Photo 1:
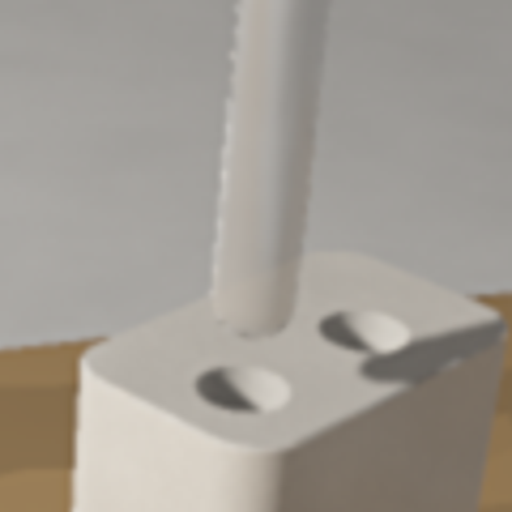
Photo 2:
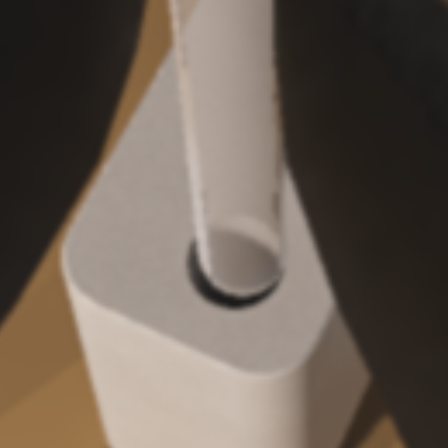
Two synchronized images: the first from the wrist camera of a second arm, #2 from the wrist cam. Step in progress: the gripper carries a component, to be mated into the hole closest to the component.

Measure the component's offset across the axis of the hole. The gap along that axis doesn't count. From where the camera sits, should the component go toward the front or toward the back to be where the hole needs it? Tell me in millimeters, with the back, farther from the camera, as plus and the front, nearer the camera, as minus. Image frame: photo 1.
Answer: +3.9 mm
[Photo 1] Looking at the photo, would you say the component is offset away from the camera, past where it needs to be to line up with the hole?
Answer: No
